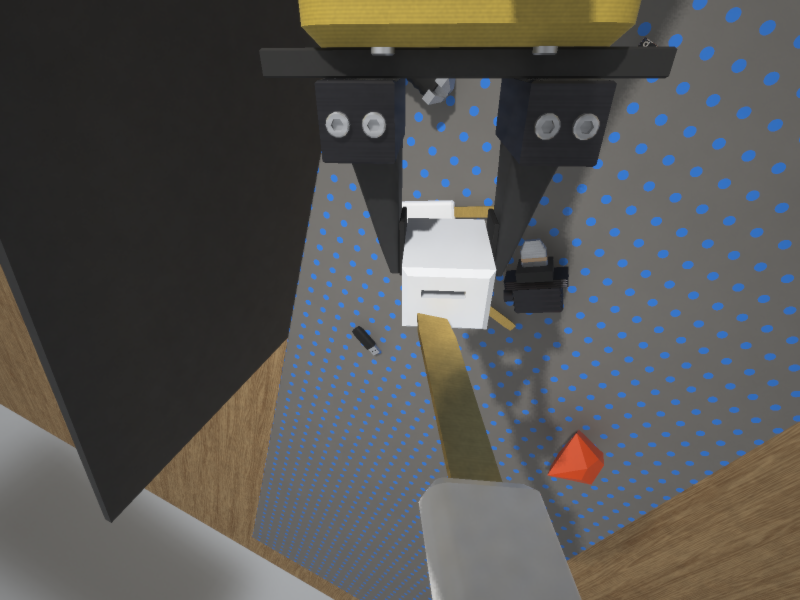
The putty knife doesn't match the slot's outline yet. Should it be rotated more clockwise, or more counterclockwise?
It should be rotated more counterclockwise.
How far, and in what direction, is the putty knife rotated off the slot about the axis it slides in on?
20 degrees clockwise
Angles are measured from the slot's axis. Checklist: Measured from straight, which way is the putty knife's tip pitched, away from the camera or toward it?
The tip is pitched 2° toward the camera.
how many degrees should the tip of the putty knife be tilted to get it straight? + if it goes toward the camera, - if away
-2°
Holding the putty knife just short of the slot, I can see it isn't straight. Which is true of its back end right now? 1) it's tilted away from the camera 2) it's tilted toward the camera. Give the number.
1
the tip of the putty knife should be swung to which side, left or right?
right
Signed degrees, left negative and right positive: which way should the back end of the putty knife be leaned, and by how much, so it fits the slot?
-10°
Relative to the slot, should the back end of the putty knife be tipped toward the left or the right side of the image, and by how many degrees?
Toward the left side, 10 degrees
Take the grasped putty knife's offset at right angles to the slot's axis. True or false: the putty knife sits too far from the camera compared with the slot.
True
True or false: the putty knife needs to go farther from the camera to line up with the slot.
False
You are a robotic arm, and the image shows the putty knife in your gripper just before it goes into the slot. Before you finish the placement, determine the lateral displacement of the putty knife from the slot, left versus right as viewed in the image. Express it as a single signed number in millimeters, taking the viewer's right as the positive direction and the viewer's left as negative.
-3.2 mm
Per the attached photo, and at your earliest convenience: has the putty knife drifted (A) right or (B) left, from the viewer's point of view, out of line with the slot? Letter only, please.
B
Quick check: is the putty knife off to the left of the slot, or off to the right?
It's off to the left.
